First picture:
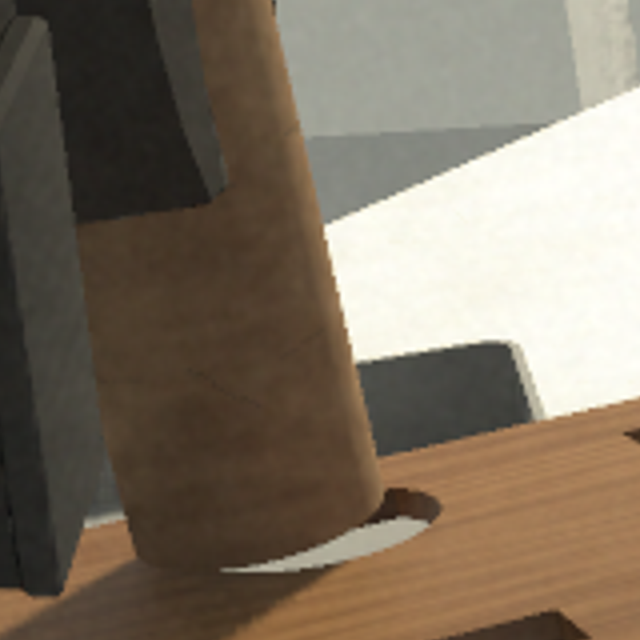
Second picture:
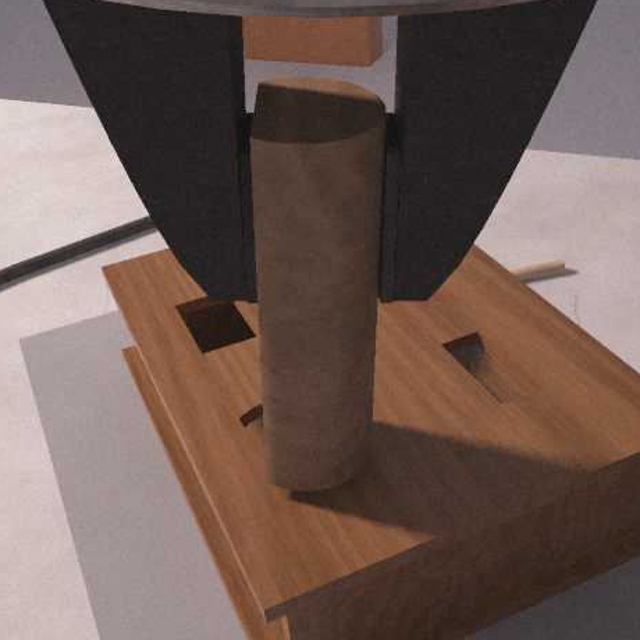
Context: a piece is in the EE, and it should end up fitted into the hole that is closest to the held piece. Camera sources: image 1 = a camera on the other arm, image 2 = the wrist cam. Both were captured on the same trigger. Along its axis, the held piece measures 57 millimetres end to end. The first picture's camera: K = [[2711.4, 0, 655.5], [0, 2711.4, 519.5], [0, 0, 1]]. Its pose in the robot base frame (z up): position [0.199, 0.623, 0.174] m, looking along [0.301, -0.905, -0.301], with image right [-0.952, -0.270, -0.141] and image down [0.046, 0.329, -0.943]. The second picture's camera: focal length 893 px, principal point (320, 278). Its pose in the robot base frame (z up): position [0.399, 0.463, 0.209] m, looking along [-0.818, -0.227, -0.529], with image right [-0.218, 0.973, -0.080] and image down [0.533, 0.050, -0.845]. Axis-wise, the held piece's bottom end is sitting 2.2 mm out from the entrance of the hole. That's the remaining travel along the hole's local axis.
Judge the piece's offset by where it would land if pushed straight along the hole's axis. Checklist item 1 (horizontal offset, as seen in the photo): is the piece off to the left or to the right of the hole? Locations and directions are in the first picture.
Left

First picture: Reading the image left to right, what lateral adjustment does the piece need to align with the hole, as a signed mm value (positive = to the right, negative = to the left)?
+4.3 mm
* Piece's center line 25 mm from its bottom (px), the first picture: (187, 227)
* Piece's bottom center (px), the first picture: (259, 518)
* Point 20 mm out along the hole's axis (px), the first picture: (270, 294)
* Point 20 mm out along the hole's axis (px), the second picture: (278, 339)
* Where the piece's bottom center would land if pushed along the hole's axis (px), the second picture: (307, 452)
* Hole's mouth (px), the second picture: (291, 437)

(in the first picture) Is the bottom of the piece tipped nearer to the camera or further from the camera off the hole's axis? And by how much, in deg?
Further, 4°

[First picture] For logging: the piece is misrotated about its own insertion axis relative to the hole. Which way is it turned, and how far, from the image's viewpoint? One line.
clockwise 24 degrees

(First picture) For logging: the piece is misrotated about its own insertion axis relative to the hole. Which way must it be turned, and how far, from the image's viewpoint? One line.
counterclockwise 24 degrees
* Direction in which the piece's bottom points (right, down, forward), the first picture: [0.17, 0.91, 0.37]
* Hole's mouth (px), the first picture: (315, 528)

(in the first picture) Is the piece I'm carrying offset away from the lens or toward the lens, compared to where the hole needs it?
It's offset toward the lens.

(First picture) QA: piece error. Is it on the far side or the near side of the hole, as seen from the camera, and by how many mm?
Near side, 1.7 mm

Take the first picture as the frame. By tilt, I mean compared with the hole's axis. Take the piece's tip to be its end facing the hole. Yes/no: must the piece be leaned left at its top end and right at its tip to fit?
no

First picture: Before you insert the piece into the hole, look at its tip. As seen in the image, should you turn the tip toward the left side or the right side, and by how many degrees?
The left side, 3 degrees
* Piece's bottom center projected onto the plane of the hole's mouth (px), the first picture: (264, 543)
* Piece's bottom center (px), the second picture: (306, 441)
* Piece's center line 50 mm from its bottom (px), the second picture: (302, 158)
